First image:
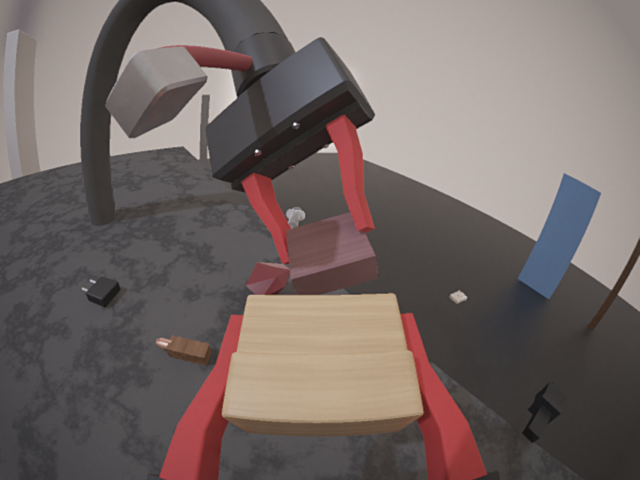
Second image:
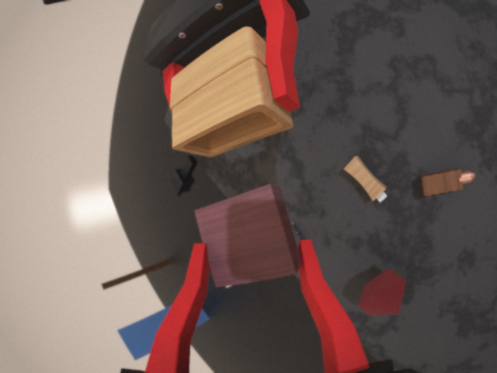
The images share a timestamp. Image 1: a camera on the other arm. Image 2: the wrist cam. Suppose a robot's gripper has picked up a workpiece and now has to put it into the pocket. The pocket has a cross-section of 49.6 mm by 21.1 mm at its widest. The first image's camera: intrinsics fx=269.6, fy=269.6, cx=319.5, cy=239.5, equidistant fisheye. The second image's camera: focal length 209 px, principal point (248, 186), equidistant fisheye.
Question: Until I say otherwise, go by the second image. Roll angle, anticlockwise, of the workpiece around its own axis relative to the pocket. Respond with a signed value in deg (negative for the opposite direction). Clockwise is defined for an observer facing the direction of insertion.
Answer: -12.5
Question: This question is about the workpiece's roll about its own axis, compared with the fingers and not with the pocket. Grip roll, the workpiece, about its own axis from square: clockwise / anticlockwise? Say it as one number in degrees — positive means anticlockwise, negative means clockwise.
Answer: +22.1
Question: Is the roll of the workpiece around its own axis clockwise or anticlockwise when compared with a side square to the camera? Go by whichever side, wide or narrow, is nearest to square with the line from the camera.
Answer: anticlockwise
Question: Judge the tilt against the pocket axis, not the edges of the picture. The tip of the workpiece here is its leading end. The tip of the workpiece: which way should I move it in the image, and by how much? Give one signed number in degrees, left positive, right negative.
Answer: -8.8°
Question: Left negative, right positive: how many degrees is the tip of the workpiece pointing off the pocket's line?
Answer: -8.8°
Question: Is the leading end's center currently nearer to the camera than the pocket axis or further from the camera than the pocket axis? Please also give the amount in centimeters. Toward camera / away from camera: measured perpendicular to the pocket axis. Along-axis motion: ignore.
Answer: further, 1.3 cm
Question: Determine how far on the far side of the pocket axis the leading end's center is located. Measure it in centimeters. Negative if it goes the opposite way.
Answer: +1.3
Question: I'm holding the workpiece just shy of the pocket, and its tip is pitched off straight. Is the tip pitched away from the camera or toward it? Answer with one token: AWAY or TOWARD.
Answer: AWAY
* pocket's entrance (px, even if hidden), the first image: (321, 317)
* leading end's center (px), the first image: (336, 279)
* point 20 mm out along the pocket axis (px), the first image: (321, 283)
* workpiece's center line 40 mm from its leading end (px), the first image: (324, 236)
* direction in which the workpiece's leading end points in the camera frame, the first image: [0.15, 0.60, -0.79]
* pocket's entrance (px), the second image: (229, 136)
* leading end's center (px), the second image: (236, 198)
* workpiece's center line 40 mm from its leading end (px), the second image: (256, 267)
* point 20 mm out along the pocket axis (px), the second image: (233, 173)
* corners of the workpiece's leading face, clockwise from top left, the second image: (193, 210), (270, 183), (279, 186), (211, 209)
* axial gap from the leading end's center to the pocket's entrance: 3.2 cm
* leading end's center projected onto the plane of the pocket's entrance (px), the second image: (230, 145)
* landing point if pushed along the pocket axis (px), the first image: (339, 329)
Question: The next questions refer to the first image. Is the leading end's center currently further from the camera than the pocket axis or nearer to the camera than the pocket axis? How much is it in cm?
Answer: further, 1.1 cm
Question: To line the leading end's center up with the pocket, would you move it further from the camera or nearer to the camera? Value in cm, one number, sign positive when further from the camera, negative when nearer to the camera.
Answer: -1.1
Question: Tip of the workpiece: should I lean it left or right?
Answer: Left.
